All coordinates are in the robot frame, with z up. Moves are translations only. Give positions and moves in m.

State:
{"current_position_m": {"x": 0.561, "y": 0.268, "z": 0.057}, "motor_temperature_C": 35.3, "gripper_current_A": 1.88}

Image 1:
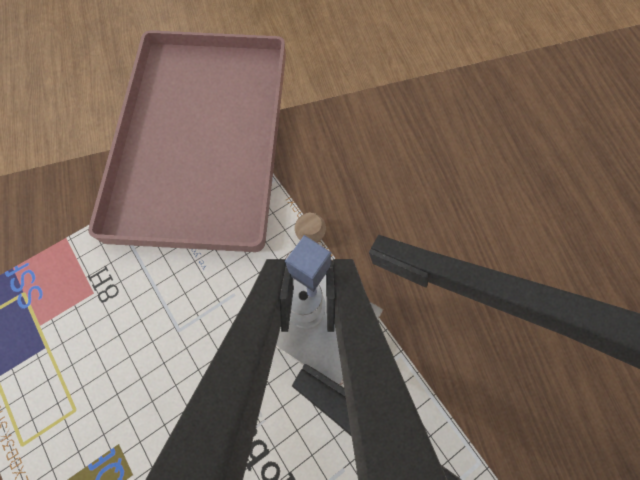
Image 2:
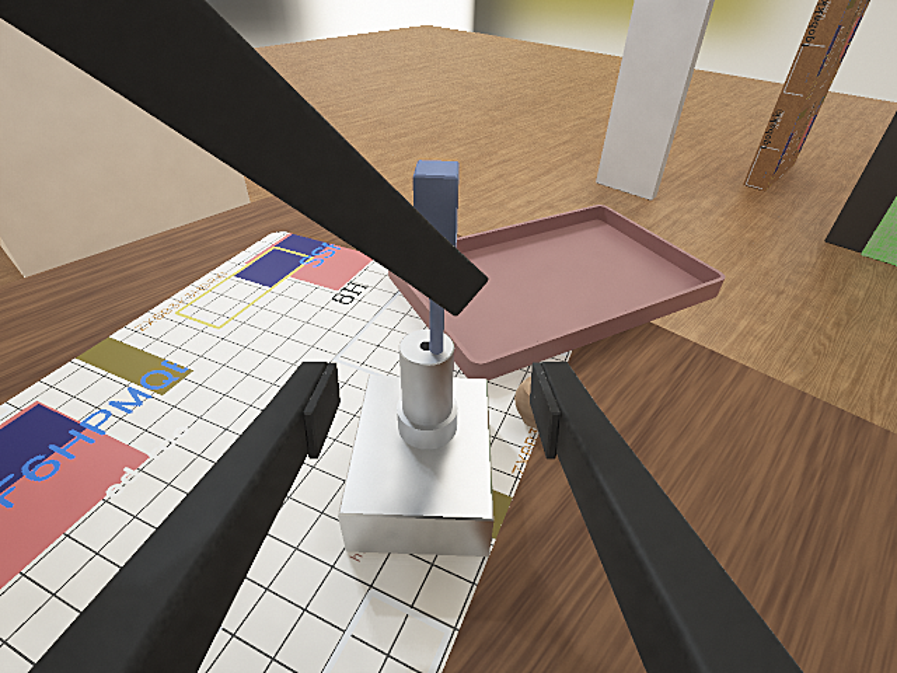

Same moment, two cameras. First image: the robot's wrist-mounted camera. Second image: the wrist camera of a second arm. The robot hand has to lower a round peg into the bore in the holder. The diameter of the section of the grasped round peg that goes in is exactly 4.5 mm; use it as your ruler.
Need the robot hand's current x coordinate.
0.561

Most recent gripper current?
1.88 A

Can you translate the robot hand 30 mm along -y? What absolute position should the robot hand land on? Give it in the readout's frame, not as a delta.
{"x": 0.561, "y": 0.238, "z": 0.057}
